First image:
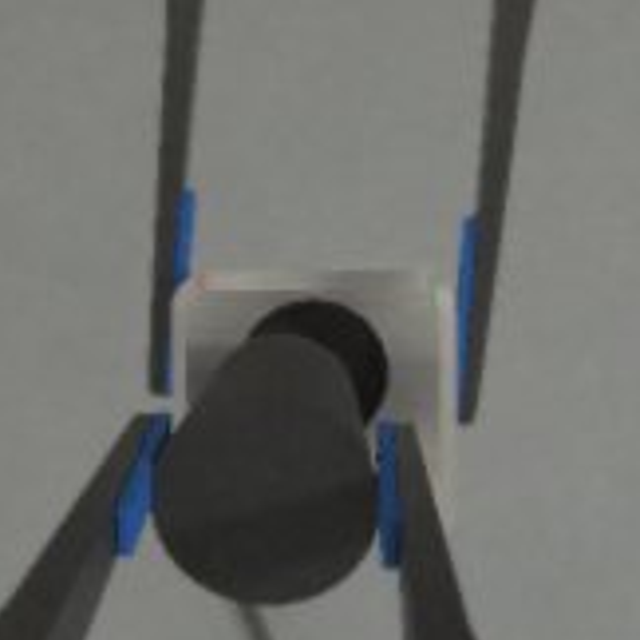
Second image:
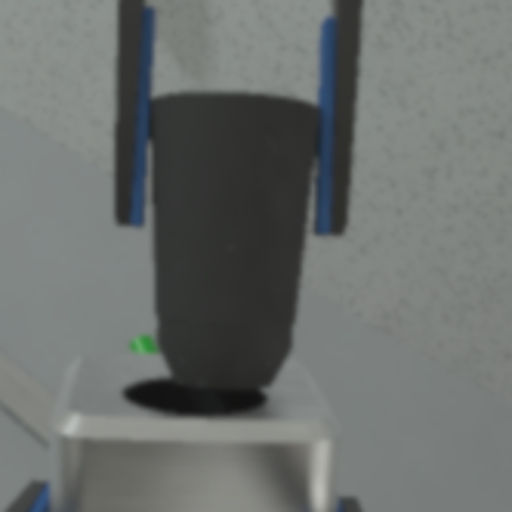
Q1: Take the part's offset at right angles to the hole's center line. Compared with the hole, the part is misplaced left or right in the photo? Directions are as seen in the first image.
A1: Left
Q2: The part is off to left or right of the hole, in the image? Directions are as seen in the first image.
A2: Left
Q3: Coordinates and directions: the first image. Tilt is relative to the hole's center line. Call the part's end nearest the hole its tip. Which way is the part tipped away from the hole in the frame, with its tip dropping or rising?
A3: rising
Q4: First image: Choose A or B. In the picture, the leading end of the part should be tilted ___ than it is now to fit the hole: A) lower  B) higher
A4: A
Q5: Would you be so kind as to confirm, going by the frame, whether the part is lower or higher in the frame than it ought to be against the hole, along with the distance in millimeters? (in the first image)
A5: Lower, 2.3 mm
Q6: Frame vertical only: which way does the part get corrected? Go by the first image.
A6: Toward the top
